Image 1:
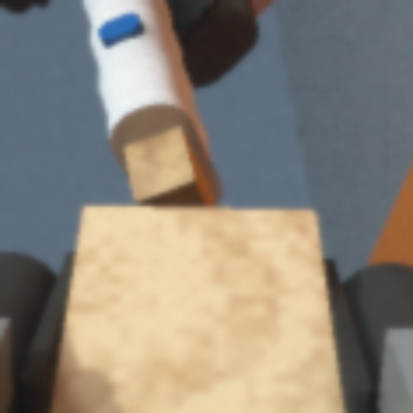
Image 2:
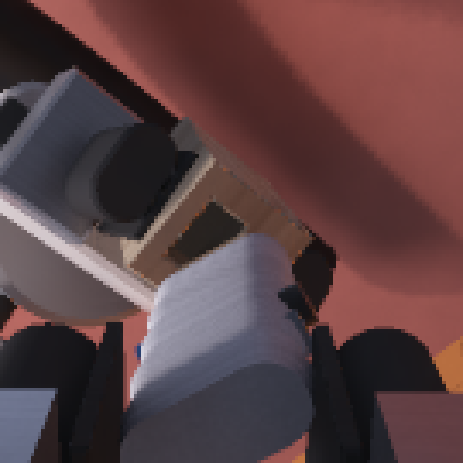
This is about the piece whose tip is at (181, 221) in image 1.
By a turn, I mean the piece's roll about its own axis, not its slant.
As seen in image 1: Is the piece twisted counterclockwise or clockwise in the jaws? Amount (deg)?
Clockwise, 31°
